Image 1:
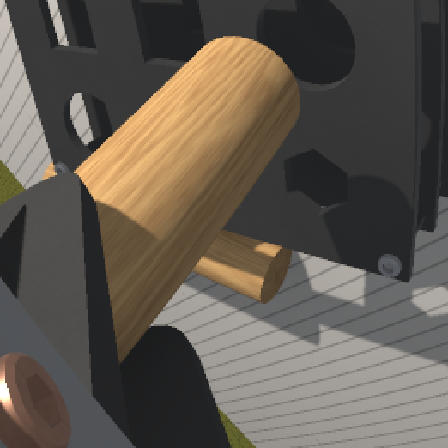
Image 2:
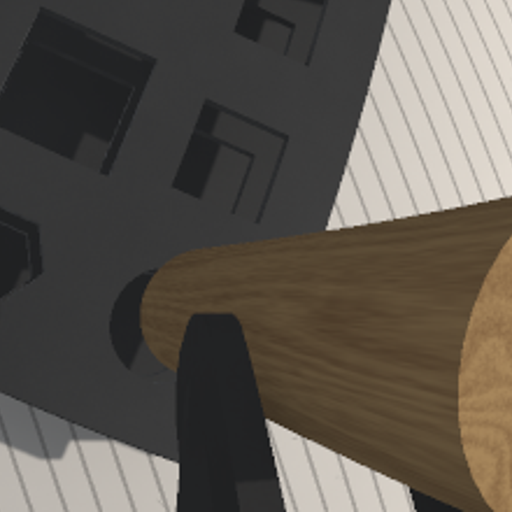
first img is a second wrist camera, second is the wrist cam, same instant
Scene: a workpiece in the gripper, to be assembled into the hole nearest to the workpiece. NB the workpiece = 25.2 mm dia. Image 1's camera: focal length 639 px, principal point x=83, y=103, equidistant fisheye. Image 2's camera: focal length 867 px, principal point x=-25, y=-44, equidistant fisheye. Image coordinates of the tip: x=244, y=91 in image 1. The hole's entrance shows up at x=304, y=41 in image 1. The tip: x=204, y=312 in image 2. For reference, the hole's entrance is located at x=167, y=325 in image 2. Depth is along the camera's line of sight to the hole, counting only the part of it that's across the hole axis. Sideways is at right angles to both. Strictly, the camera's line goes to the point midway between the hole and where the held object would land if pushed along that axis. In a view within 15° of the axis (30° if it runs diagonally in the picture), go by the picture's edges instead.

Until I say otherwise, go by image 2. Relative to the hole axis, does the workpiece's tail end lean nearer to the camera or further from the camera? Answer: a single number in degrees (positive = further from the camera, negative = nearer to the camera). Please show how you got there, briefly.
If it were straight, the workpiece would be seen about 18° from end-on
It's seen about 14° from end-on
Its tail end leans 18 - 14 = 4° nearer to the camera, so its tip points further from the camera
Answer: -4
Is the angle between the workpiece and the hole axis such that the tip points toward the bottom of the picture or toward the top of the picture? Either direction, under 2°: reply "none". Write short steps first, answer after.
Tip at x=204, y=312
50 mm back along its center line: x=290, y=327
If it were straight, that would be at x=317, y=304
The difference has a component of 21.3 px toward the bottom of the picture
At about 7.14 px/mm, that's 21.3 / 7.14 = 3.0 mm
Its tail end leans asin(3.0 / 50) = 3° that way, so its tip points toward the top of the picture
Answer: up
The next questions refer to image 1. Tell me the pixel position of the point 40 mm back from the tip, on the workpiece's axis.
x=142, y=210
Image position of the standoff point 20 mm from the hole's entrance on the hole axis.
x=265, y=77
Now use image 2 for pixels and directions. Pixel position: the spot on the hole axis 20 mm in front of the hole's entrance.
x=195, y=324
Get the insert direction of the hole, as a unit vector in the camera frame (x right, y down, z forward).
[-0.06, 0.40, 0.91]
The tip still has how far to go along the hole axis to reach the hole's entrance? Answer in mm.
25.4 mm
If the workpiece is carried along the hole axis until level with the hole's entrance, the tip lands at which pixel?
x=168, y=314
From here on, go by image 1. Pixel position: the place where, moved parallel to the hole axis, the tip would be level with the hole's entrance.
x=296, y=43
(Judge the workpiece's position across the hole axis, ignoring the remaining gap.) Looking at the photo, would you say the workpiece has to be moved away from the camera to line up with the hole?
No
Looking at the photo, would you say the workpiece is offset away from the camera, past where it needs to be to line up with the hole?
Yes
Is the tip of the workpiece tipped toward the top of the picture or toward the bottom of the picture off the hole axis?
up
